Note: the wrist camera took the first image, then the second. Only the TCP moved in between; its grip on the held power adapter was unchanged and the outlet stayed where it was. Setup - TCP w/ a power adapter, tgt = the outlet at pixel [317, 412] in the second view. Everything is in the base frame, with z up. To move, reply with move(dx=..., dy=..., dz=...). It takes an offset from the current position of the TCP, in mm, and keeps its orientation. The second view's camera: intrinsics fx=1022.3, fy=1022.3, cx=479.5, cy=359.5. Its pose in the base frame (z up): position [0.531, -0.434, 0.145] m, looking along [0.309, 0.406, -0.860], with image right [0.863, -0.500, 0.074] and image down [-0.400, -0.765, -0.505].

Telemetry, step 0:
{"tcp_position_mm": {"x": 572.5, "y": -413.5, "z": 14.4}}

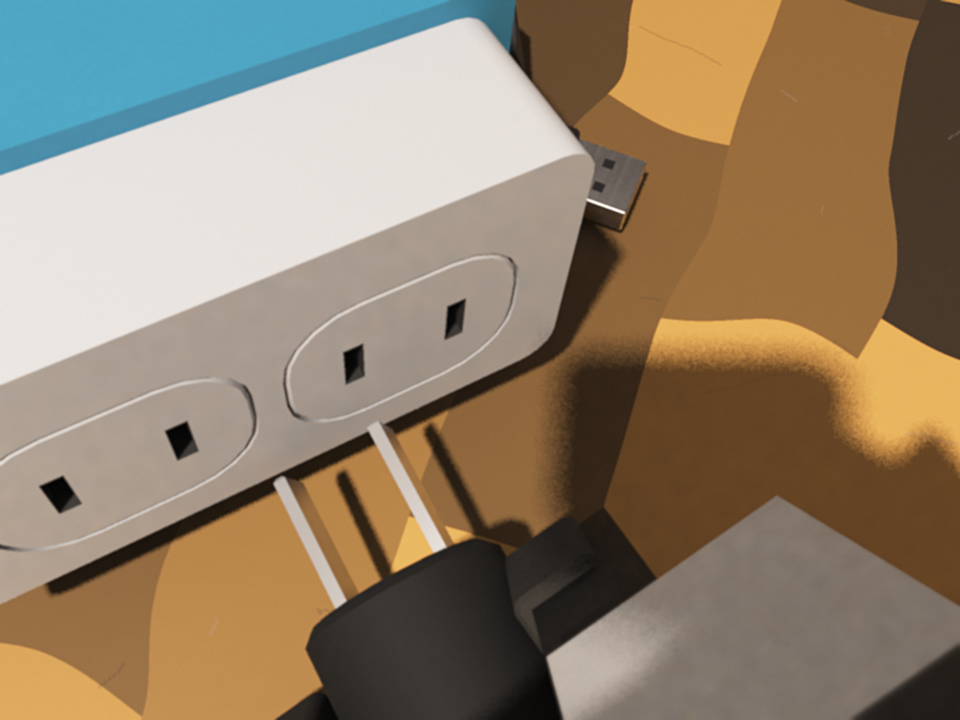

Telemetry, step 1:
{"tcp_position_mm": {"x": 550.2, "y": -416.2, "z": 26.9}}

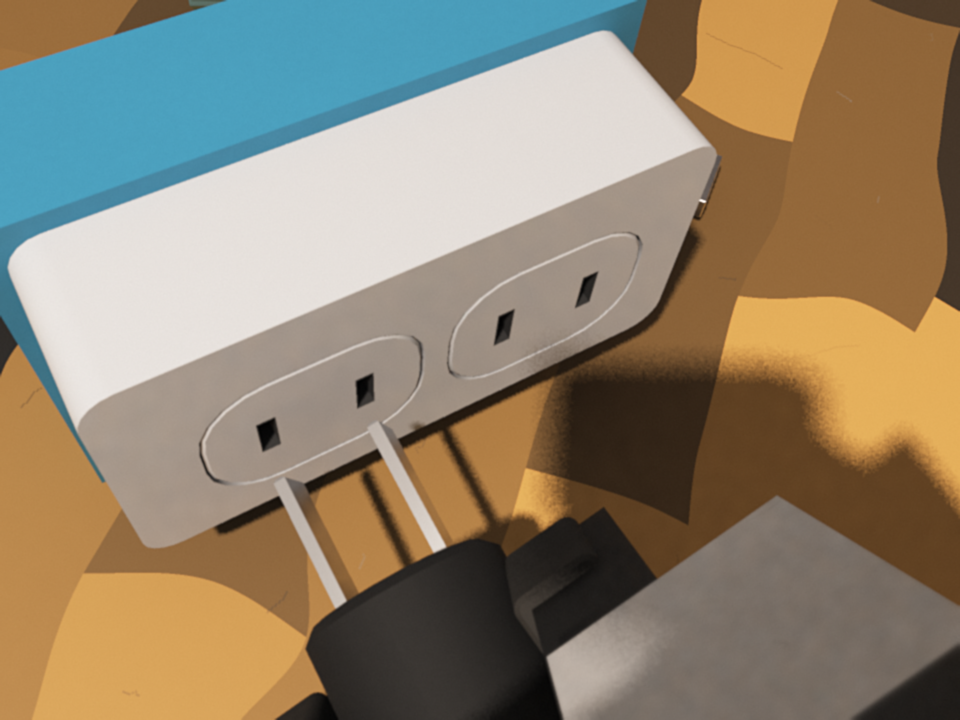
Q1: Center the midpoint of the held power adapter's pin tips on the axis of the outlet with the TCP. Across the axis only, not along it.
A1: move(dx=0.6, dy=0.0, dz=0.8)
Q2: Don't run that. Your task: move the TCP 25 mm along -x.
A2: move(dx=-25.0, dy=0.0, dz=0.0)
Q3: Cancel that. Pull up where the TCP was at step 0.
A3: {"x": 572.5, "y": -413.5, "z": 14.4}
